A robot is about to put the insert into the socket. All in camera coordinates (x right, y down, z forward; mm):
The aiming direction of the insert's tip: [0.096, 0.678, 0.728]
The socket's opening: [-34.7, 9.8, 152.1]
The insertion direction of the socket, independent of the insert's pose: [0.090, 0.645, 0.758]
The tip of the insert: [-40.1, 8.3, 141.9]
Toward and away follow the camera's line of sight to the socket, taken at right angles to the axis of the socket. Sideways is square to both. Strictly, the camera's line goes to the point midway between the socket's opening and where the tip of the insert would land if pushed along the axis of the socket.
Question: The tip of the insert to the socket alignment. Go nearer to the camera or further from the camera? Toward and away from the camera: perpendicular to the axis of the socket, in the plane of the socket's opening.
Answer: Further

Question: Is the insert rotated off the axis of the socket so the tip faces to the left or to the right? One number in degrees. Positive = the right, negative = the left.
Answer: -1

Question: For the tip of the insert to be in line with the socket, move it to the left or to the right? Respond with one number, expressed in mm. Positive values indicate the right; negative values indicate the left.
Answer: 6.7

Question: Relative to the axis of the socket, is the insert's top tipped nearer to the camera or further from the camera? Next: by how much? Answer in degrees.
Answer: Further, 2°
